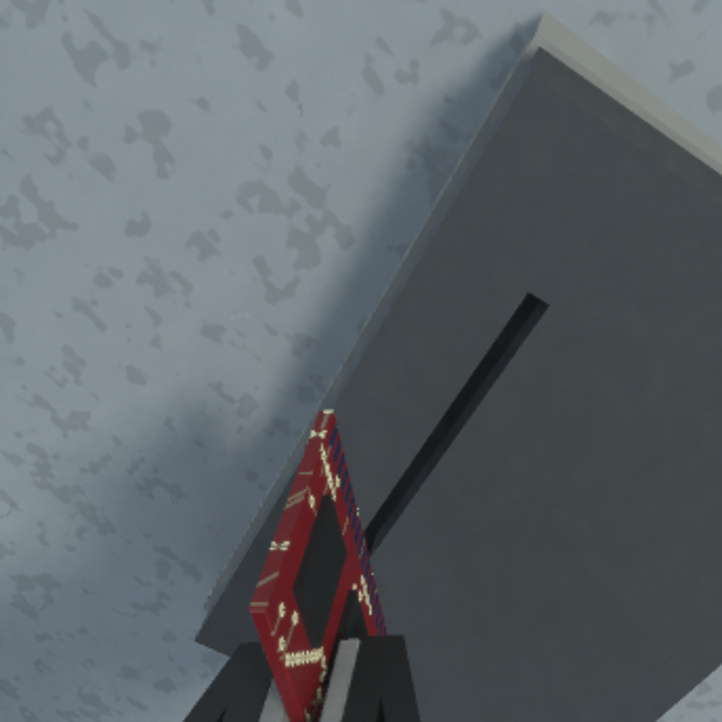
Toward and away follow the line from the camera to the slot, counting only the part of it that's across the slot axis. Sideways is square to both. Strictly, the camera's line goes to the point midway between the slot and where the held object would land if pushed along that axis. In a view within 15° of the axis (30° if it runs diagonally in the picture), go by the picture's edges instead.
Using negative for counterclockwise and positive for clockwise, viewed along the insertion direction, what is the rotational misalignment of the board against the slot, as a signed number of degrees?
-35°

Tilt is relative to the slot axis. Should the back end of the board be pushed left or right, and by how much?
Left, 3°

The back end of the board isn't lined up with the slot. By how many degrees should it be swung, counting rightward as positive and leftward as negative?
-3°

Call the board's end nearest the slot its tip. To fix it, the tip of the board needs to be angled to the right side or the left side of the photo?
It needs to be angled to the right side.

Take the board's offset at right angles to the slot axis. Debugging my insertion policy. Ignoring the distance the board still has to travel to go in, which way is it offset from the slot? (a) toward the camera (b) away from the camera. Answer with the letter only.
b

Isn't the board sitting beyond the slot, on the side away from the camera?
Yes

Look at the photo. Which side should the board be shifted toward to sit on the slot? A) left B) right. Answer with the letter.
B
